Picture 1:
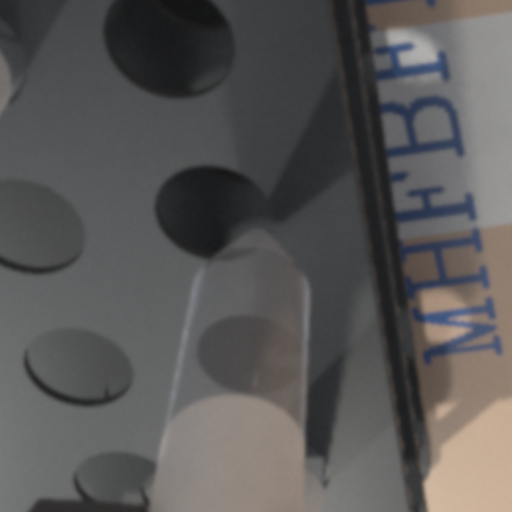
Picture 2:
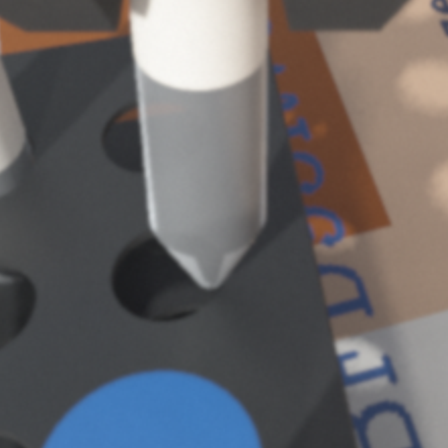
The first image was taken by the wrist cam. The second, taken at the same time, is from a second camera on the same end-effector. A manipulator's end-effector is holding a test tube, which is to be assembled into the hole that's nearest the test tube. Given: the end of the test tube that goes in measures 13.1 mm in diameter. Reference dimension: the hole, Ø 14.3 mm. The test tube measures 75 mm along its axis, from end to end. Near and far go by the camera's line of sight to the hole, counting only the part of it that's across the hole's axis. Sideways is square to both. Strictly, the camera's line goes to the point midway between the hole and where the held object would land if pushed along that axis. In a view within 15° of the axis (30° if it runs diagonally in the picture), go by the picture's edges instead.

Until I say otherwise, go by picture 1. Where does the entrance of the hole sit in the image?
(214, 214)
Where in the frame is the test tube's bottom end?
(257, 240)
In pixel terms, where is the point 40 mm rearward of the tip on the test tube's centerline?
(231, 469)
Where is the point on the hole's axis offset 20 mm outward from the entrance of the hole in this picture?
(182, 318)
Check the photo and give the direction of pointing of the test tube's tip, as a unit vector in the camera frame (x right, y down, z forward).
[-0.13, -0.53, 0.84]
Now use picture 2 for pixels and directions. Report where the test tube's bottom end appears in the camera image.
(210, 276)
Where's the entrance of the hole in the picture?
(169, 271)
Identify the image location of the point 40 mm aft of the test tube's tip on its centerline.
(200, 22)
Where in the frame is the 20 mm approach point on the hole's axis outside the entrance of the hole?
(144, 167)
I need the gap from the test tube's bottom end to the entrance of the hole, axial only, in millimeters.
2 mm
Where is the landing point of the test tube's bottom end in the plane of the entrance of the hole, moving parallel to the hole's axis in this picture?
(212, 284)
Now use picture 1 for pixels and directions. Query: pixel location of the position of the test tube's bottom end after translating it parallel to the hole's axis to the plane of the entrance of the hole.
(259, 232)
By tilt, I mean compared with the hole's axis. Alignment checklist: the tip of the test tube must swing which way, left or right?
right
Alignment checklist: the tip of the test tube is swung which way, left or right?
left
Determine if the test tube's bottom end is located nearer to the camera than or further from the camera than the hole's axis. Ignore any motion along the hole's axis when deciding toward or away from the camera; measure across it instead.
further
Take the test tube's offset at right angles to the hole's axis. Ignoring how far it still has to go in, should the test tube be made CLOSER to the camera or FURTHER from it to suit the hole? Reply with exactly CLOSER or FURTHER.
CLOSER
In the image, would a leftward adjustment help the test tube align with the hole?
Yes
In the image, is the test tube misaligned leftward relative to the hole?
No
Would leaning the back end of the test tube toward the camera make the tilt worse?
Yes
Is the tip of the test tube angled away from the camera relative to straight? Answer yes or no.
yes
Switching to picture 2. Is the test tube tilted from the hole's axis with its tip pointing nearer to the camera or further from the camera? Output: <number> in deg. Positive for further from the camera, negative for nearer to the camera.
-2
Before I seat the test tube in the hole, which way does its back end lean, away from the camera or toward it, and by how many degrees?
Away from the camera, by 2 degrees.
